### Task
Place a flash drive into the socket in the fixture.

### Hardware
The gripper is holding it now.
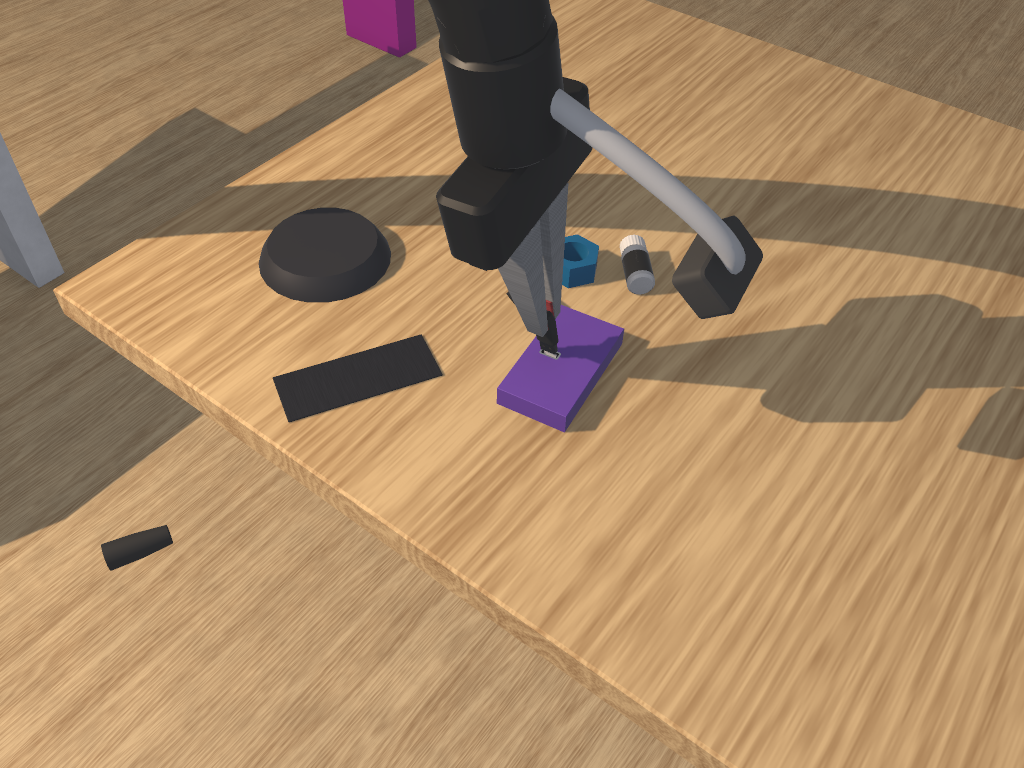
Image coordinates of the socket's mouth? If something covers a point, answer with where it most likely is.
[550, 353]
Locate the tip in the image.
[549, 349]
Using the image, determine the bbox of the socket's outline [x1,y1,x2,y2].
[540, 347, 559, 358]
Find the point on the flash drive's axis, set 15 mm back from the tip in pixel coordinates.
[547, 336]
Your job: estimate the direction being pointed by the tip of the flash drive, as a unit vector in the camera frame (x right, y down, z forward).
[0.13, 0.58, 0.81]
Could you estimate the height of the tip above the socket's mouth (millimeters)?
3.9 mm
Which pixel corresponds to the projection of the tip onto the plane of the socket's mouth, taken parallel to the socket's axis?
[548, 353]
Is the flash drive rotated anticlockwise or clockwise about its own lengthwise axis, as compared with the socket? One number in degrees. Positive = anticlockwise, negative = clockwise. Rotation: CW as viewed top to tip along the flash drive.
-3.3
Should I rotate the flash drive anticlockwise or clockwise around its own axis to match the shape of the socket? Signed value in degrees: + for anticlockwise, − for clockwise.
3.3
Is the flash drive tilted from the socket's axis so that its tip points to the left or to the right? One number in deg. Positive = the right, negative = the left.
8.2
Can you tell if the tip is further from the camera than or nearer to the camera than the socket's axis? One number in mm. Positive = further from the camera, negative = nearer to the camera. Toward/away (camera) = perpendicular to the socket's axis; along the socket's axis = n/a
-0.6
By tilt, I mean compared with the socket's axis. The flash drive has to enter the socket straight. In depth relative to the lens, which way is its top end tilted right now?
Toward the lens
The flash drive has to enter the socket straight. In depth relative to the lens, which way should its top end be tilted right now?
Away from the lens
